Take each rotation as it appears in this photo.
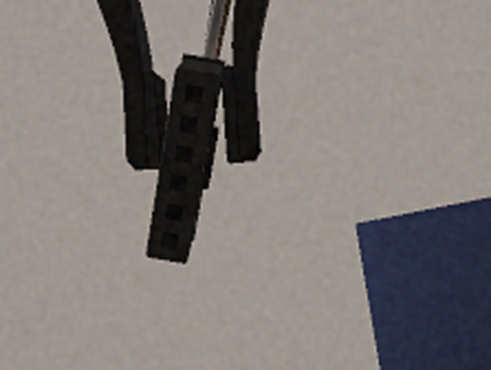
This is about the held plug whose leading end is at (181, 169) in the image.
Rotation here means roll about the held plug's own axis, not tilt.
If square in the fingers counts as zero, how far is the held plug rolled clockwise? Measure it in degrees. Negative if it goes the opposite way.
14.9
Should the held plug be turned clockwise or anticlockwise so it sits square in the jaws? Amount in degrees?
14.9 degrees anticlockwise
